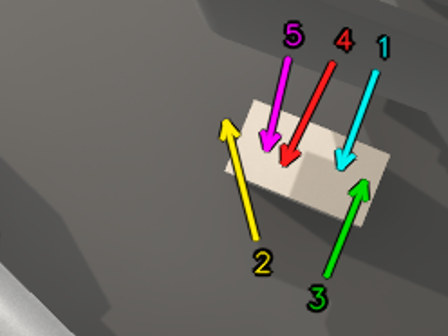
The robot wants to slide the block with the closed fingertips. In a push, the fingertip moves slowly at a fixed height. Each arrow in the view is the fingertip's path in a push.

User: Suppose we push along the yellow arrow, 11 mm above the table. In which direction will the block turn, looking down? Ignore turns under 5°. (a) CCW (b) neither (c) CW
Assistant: c

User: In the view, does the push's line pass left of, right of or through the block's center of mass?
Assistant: Left of it
